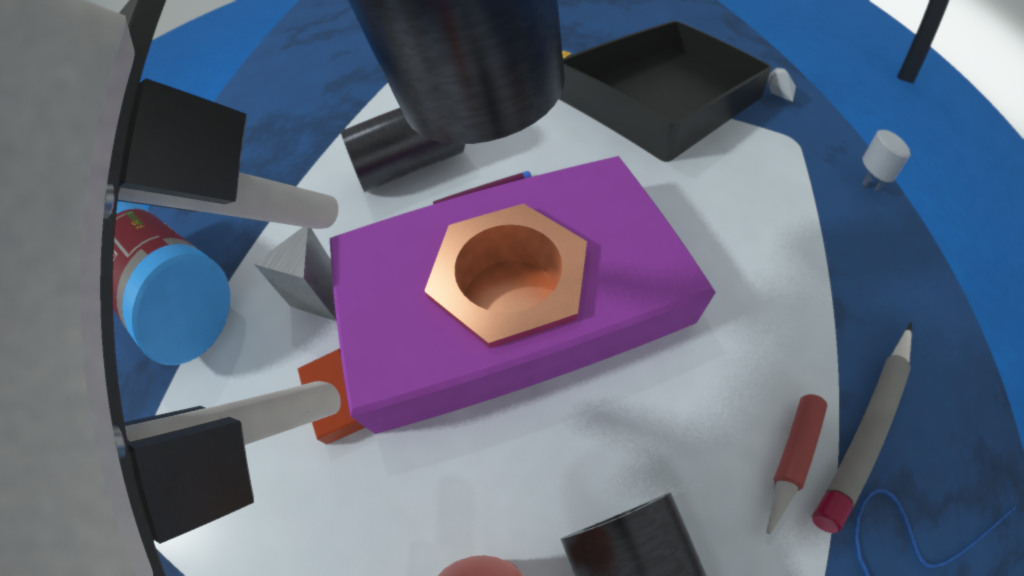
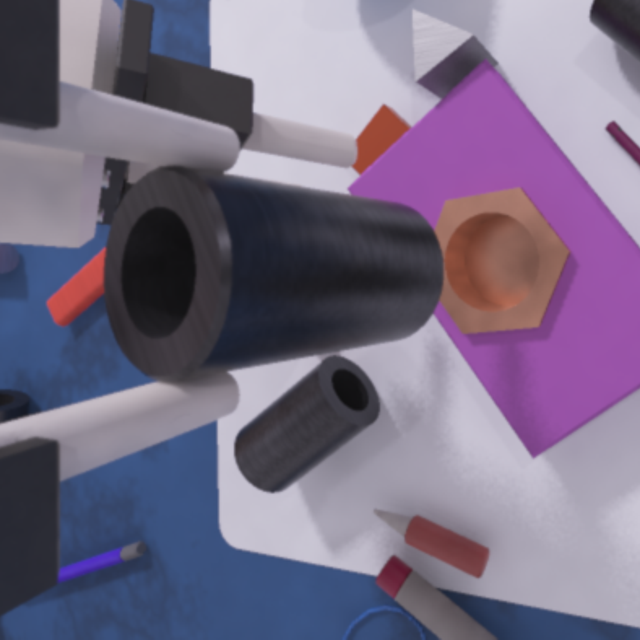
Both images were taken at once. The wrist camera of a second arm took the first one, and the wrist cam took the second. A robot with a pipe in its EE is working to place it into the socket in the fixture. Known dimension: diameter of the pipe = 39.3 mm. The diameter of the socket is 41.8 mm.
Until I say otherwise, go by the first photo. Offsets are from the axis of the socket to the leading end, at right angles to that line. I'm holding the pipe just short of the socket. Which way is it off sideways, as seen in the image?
Left.

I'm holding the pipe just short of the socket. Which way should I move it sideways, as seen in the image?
Right.

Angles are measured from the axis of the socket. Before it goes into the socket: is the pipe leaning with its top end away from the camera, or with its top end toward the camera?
toward

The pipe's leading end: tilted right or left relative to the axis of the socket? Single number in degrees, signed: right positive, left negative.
7

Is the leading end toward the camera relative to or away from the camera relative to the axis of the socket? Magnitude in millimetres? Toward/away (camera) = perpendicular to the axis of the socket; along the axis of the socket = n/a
5.0 mm toward

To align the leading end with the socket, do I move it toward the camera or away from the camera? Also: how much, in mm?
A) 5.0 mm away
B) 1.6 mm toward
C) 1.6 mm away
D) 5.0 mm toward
A
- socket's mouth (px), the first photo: [507, 265]
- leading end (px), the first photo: [481, 84]
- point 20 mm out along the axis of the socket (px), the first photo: [504, 231]
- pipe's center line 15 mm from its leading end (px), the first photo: [467, 33]
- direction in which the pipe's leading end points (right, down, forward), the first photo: [0.15, 0.38, 0.91]
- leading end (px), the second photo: [386, 271]
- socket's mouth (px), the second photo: [490, 261]
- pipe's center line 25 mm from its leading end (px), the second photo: [319, 271]
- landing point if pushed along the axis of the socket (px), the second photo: [478, 263]
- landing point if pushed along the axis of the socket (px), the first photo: [504, 276]

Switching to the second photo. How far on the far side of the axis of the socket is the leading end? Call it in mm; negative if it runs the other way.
5.3

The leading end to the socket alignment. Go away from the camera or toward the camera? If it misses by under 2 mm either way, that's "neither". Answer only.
toward
